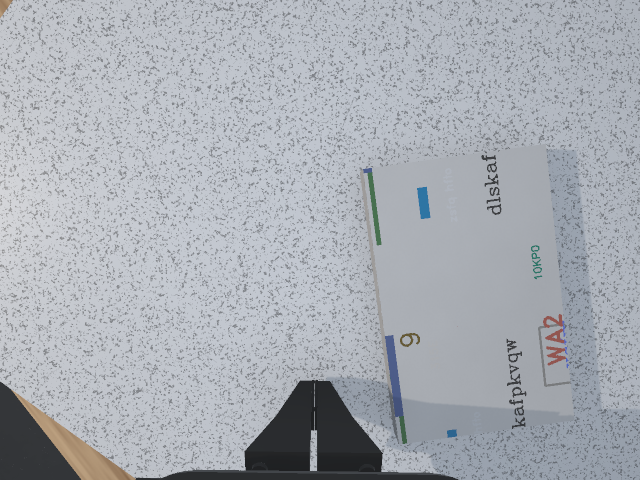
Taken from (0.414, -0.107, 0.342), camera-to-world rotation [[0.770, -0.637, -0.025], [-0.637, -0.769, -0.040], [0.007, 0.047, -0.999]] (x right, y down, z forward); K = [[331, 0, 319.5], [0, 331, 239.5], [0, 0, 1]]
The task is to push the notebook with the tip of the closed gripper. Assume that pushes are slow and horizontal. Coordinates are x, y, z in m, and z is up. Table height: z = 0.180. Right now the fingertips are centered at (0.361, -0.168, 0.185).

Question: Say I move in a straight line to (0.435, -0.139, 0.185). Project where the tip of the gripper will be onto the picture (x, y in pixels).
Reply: (396, 247)

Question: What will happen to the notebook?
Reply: It slides, and turns clockwise by about 15° (seen from above).

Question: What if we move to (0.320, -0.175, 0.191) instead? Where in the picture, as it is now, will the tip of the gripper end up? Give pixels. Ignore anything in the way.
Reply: (257, 464)

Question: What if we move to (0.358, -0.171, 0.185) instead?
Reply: (314, 399)

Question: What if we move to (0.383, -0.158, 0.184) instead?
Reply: (336, 345)

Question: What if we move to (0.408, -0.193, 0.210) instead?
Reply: (441, 397)
